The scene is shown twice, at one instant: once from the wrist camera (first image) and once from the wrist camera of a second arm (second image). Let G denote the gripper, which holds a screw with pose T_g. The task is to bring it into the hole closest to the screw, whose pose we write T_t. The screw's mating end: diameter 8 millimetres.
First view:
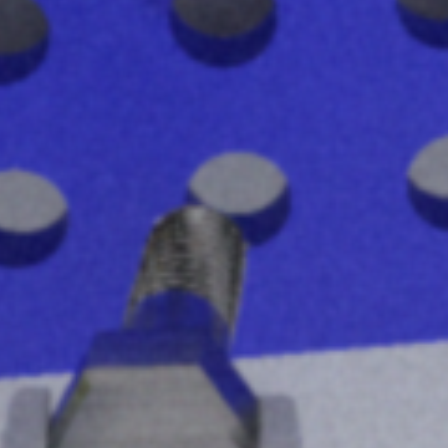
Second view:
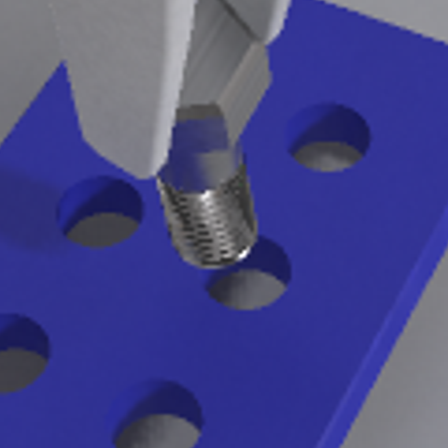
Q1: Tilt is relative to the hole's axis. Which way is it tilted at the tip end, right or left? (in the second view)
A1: right
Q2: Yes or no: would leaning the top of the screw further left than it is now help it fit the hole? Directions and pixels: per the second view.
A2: no
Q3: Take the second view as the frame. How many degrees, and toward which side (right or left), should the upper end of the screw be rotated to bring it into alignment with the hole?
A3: 3.9° to the right
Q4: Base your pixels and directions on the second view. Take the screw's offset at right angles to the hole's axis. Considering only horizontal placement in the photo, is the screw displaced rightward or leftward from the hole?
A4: It's displaced leftward.
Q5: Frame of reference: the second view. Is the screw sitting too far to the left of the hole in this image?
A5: Yes
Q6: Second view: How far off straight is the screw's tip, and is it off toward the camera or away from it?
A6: 4.3°, away from the camera
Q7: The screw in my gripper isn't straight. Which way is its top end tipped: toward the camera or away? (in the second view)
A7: Toward the camera.
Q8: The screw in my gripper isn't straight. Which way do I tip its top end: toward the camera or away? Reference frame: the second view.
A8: Away from the camera.
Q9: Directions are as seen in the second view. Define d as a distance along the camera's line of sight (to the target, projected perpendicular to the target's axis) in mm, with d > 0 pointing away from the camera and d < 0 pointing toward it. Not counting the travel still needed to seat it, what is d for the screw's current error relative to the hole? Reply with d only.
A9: -2
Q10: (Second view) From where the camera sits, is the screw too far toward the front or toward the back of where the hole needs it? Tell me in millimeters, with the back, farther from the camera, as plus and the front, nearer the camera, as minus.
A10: -2 mm
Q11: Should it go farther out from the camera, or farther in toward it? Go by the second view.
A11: Farther out from the camera, 2 mm.
